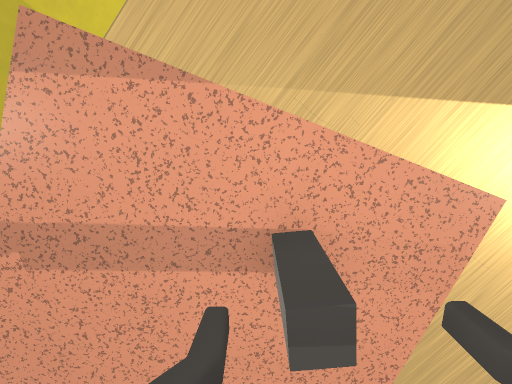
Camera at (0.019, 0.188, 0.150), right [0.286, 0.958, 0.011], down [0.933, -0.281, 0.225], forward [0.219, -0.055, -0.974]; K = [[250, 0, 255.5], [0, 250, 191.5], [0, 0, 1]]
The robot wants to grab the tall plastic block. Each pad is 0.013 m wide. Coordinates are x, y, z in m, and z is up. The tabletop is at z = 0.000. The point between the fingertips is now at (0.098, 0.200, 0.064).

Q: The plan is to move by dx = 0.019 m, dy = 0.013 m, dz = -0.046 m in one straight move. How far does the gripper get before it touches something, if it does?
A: About 0.044 m

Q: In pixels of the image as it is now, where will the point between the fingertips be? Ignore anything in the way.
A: (339, 282)

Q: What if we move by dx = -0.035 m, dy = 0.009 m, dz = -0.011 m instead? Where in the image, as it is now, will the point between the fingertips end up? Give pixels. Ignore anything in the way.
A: (331, 223)

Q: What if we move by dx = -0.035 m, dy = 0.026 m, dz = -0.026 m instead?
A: (356, 203)

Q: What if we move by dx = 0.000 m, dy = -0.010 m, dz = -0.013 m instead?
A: (306, 303)

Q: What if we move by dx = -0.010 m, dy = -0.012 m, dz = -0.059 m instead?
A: (283, 242)
